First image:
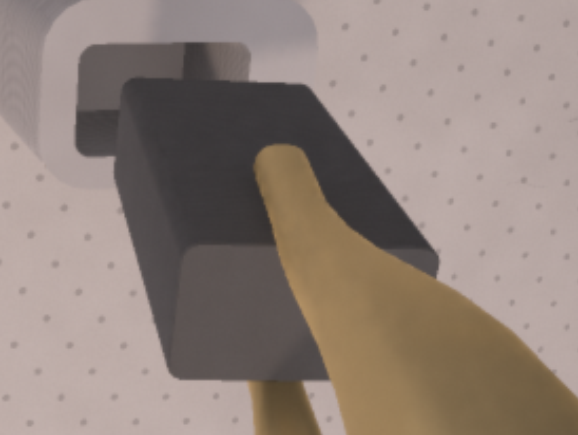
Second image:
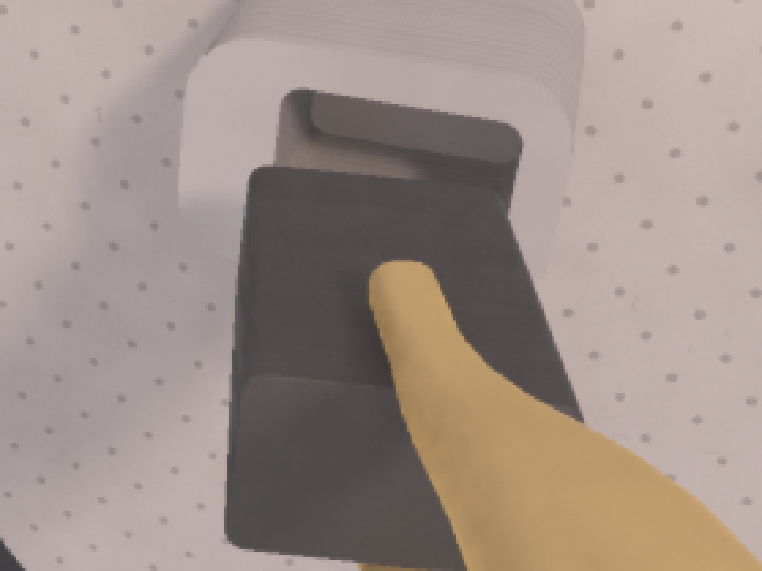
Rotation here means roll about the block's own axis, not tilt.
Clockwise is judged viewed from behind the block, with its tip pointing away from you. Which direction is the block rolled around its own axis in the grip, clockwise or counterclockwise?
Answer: Clockwise
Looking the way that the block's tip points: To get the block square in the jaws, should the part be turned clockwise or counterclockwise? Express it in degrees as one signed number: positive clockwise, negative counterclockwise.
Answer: -2.6
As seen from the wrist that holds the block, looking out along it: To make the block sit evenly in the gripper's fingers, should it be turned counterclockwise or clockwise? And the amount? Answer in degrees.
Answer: Counterclockwise, 2.6 degrees
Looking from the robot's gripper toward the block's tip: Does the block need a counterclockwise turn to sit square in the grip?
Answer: Yes
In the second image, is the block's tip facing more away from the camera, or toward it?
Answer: Away
